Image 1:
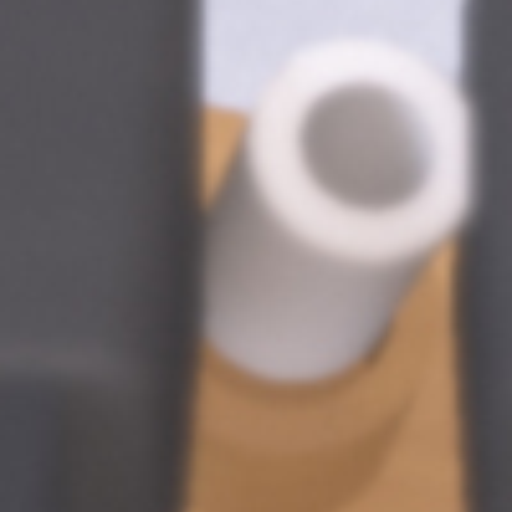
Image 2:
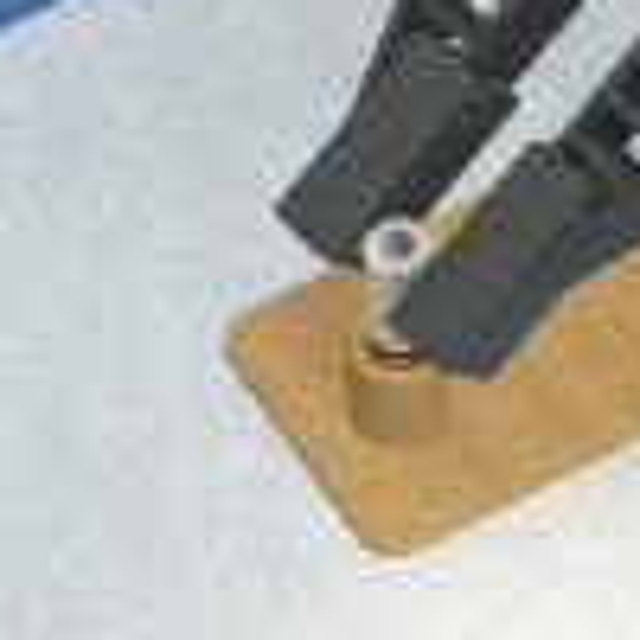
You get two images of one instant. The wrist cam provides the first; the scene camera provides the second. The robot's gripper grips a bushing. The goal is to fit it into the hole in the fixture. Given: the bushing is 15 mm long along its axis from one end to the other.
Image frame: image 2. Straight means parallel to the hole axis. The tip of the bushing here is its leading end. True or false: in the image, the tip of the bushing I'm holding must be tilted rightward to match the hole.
False
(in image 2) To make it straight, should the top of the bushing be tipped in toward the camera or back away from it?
It should be tipped 4.5 degrees in toward the camera.
